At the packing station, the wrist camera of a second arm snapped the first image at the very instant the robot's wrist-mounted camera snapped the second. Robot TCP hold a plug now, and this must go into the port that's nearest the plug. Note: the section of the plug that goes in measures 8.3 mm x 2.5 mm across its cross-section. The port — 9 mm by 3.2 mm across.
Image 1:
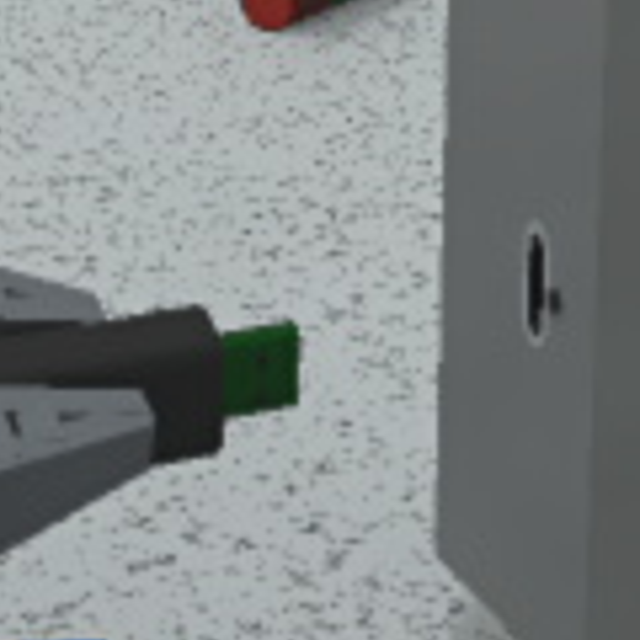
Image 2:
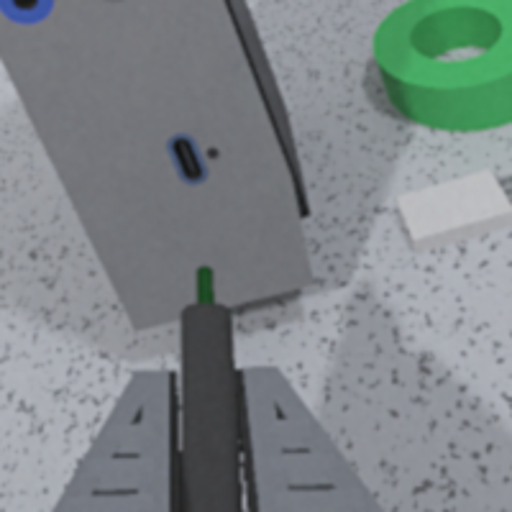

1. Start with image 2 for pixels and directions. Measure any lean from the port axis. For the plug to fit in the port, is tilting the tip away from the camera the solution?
Yes
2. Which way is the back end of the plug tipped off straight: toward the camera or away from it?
The back end is tipped away from the camera.
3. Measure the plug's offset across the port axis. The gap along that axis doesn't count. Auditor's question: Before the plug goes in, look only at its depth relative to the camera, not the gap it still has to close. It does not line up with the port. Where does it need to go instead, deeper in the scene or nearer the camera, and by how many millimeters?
Nearer the camera, 3.8 mm
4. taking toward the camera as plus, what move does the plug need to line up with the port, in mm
+3.8 mm
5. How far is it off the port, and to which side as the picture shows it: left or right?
1.9 mm to the right
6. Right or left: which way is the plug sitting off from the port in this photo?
right
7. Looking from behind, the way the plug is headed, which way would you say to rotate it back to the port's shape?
Counterclockwise.
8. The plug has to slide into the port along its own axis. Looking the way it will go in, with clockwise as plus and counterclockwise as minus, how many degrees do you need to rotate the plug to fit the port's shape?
-17°
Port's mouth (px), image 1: [536, 284]
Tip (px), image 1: [296, 363]
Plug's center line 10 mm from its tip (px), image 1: [176, 385]
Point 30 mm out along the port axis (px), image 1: [192, 323]
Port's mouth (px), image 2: [187, 159]
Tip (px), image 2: [205, 284]
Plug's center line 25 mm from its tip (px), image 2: [211, 486]
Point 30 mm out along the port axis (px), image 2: [192, 317]
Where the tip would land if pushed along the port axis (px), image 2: [199, 177]
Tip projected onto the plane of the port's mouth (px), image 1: [538, 334]
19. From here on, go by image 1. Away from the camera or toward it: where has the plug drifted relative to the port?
Away from it
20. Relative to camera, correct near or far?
Near
